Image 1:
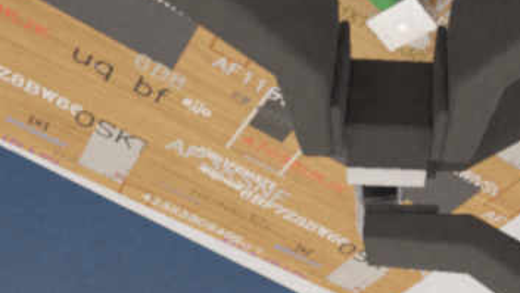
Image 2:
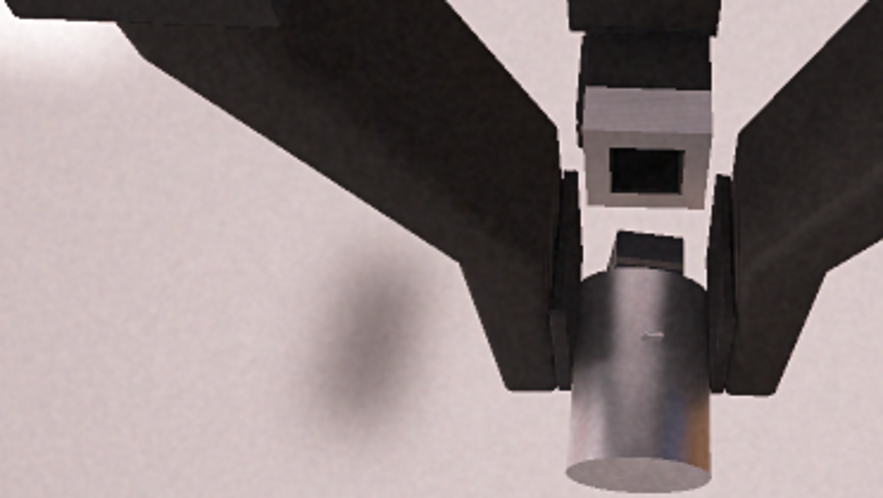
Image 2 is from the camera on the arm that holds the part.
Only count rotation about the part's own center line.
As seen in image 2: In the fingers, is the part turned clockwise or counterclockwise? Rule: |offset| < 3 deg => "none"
clockwise
